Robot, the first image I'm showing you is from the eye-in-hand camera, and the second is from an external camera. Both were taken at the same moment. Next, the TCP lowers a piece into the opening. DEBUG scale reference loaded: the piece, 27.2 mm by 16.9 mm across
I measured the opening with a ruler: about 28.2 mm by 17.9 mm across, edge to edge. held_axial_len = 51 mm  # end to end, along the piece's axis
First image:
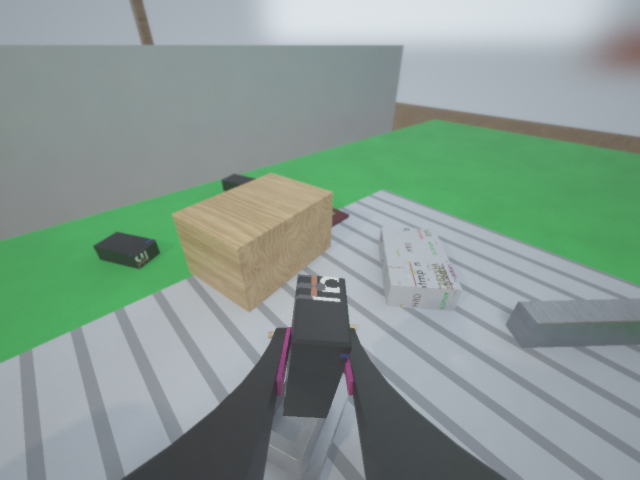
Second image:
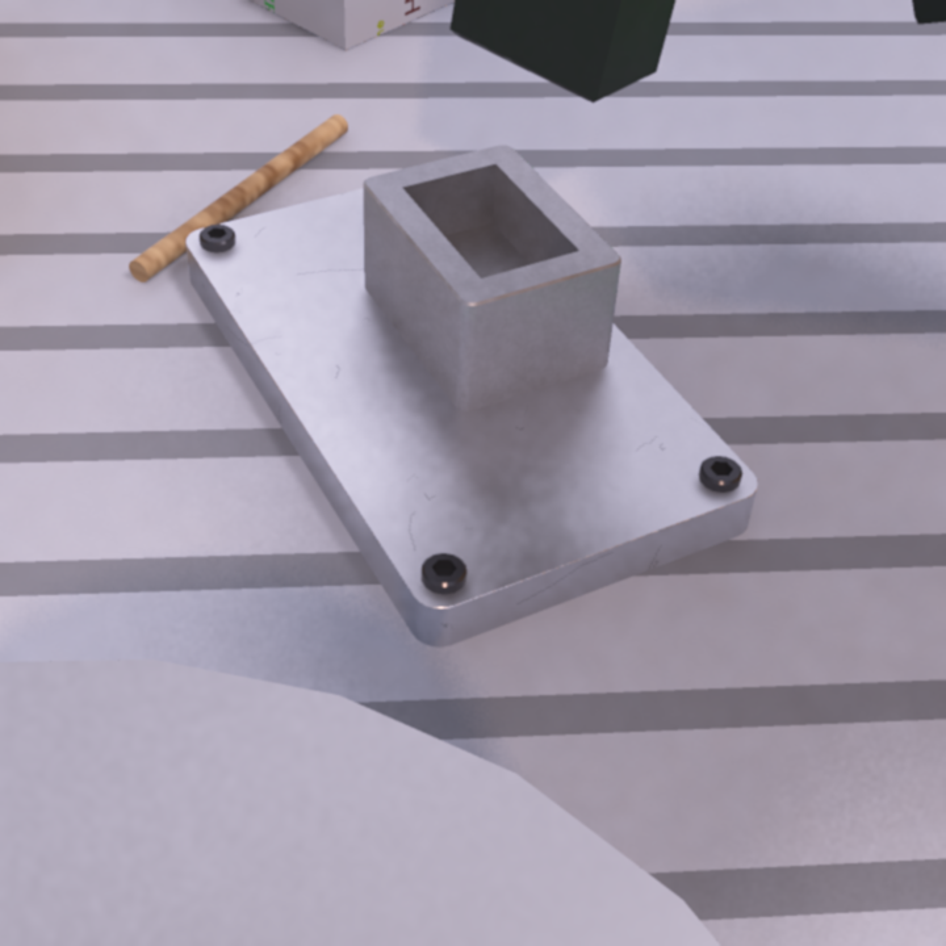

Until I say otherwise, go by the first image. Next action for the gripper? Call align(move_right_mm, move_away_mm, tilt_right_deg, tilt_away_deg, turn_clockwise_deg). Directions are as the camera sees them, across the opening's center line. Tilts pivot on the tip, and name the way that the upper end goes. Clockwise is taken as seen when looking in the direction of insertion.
align(-6.7, 5.7, -7, 5, 25)

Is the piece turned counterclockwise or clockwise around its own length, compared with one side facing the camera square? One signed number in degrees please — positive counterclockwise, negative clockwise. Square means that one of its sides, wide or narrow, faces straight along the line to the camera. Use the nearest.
10

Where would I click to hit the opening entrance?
(292, 404)

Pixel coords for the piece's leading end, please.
(305, 382)

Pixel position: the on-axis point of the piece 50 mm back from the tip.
(321, 307)

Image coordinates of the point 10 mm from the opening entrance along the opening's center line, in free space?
(291, 393)

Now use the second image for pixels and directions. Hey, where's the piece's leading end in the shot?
(552, 56)

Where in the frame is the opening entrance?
(488, 218)

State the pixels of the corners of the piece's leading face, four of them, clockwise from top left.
(457, 36), (514, 13), (646, 76), (593, 103)

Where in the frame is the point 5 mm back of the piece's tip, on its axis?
(558, 25)

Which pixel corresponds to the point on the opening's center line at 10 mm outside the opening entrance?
(491, 165)

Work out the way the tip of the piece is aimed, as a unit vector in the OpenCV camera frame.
[-0.17, 0.75, 0.64]

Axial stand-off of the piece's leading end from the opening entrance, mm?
28 mm

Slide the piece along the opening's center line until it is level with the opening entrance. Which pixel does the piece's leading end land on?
(539, 210)

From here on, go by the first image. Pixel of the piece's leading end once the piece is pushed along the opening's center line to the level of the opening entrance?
(306, 415)

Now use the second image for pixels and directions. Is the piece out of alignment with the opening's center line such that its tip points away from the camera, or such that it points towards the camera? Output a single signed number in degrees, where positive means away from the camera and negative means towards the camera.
-4

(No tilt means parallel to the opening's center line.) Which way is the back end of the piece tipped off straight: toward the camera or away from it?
The back end is tipped away from the camera.
